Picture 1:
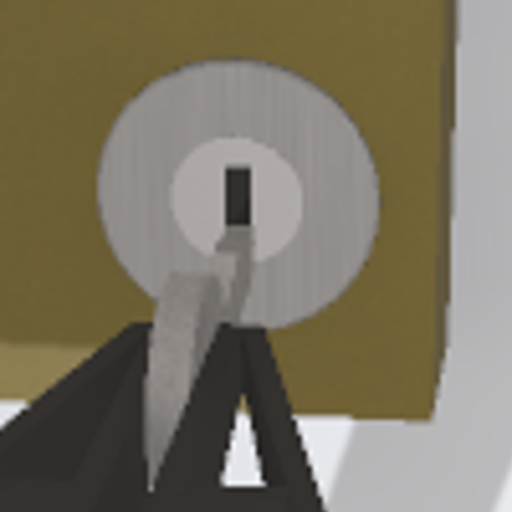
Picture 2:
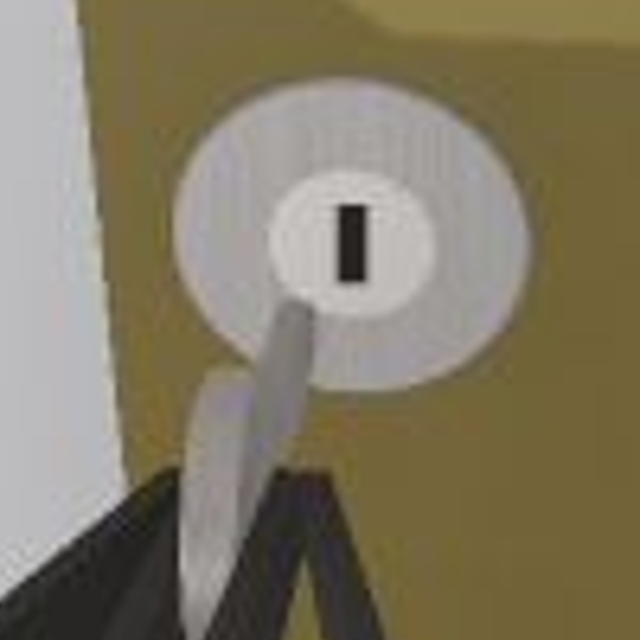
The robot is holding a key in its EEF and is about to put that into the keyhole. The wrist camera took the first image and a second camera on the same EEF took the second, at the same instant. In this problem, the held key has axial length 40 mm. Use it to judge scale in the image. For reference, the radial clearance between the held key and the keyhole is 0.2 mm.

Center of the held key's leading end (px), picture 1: (243, 235)
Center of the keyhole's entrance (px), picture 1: (237, 200)
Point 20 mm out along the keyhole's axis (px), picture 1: (197, 262)
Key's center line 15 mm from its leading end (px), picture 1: (219, 308)
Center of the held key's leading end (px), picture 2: (302, 326)
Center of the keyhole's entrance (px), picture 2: (352, 244)
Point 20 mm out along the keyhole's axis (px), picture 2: (329, 384)
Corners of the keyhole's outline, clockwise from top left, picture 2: (334, 203), (366, 204), (369, 284), (337, 284)
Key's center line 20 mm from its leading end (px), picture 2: (261, 449)
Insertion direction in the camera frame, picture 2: [-0.07, -0.57, 0.82]
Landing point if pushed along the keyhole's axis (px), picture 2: (317, 245)
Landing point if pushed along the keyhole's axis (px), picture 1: (264, 200)
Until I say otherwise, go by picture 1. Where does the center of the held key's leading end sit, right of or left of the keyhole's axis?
Right
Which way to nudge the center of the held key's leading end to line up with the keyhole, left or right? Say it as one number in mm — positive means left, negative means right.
2.5
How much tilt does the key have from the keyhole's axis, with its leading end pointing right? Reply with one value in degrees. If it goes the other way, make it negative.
-1
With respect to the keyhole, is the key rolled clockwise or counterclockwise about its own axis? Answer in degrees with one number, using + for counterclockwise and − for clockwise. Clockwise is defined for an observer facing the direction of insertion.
0
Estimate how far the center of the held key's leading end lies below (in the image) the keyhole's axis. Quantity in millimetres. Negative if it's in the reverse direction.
0.0
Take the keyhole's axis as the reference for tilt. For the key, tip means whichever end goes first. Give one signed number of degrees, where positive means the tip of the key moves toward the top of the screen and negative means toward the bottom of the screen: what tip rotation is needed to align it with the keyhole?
-7
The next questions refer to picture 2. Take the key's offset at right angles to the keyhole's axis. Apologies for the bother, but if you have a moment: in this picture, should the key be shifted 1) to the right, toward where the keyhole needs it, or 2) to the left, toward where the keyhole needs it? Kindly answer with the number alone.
1
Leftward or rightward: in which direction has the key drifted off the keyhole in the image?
Leftward
